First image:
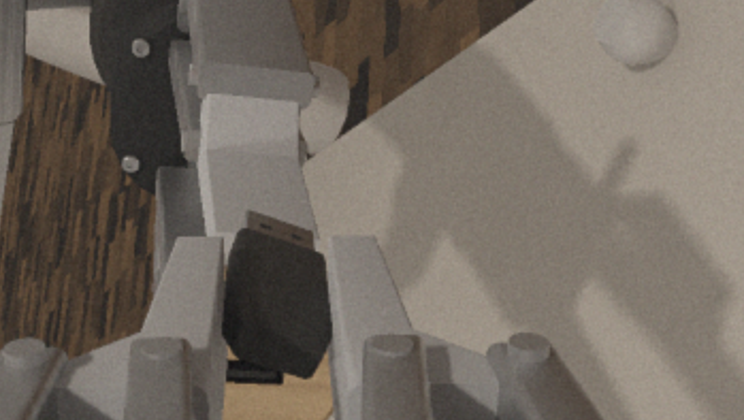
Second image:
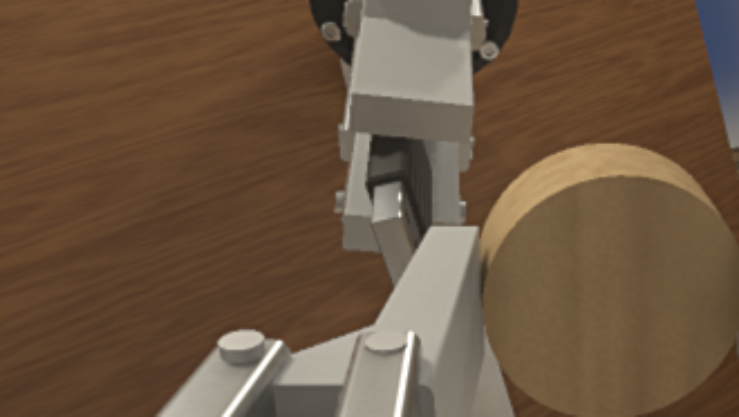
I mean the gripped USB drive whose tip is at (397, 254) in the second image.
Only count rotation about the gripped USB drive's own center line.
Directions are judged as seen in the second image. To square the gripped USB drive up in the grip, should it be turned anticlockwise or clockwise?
Clockwise
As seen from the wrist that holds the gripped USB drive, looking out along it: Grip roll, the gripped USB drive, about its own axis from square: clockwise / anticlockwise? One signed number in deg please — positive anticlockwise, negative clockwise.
-20
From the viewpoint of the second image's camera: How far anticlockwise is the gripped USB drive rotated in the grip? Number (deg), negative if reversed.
20
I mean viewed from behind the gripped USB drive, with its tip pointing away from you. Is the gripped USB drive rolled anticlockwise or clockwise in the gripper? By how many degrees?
Clockwise, 20 deg
